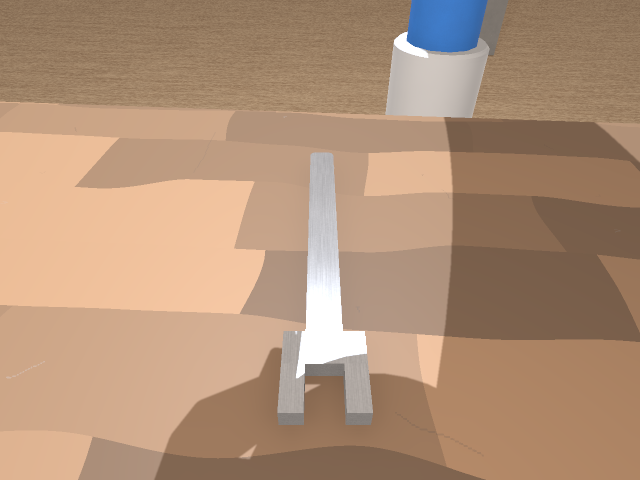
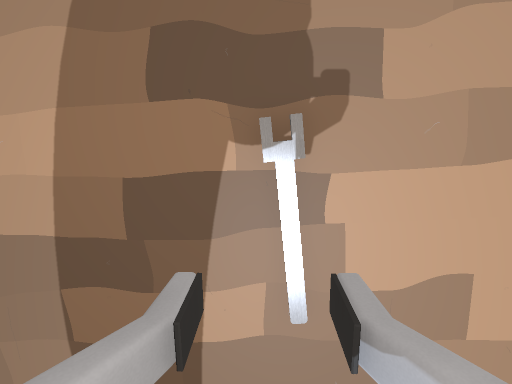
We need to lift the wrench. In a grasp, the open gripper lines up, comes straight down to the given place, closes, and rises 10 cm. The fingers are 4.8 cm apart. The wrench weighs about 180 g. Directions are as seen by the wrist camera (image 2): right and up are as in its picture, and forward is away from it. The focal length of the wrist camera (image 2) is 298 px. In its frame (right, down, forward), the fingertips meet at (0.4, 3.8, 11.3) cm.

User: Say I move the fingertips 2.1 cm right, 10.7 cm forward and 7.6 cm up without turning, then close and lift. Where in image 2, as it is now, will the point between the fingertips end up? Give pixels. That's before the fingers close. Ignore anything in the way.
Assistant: (289, 139)

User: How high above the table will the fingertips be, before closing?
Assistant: 0.5 cm

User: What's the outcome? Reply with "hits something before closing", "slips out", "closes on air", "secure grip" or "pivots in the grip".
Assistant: secure grip

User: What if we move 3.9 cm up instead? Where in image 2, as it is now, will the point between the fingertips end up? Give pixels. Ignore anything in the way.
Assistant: (266, 189)

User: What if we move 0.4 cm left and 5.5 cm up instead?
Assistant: (255, 146)
